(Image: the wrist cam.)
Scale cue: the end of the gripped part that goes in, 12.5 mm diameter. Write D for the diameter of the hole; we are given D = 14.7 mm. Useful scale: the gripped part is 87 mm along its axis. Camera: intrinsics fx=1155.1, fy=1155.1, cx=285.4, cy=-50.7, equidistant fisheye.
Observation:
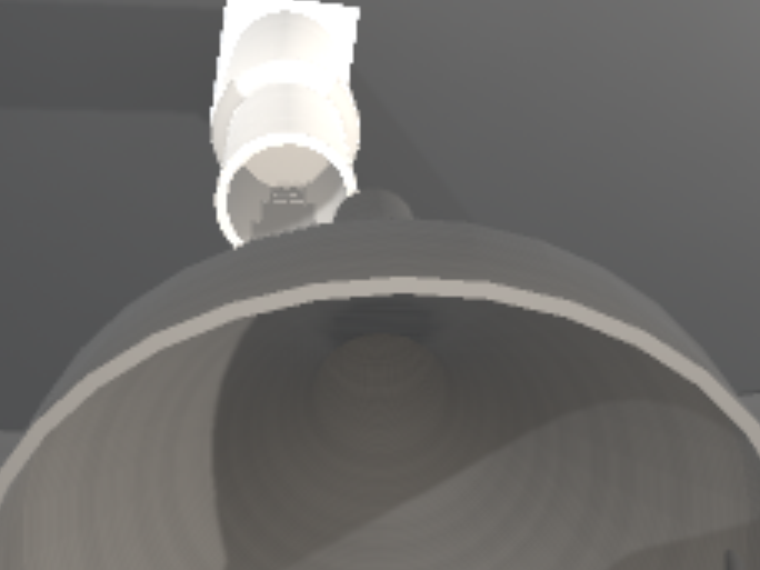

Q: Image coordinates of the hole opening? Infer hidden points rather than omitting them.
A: (287, 202)
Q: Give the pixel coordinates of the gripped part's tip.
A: (373, 227)
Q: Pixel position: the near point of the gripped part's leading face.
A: (367, 188)
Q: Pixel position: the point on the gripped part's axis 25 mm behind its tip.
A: (376, 295)
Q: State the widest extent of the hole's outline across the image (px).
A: 121
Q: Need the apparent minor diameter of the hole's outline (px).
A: 115
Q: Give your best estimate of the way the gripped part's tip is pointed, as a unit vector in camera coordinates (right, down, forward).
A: [0.06, -0.04, 1.00]
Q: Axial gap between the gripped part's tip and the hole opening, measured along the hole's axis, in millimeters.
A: 0 mm
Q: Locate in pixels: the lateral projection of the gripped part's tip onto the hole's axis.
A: (287, 203)
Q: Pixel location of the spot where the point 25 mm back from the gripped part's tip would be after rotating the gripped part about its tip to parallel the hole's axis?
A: (392, 298)
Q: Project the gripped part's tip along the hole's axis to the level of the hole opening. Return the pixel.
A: (372, 226)
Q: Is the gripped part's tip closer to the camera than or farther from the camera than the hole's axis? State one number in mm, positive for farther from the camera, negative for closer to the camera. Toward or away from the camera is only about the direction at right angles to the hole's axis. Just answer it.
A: 5
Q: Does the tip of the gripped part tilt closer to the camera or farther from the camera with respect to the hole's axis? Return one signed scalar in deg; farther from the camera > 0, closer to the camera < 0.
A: 1
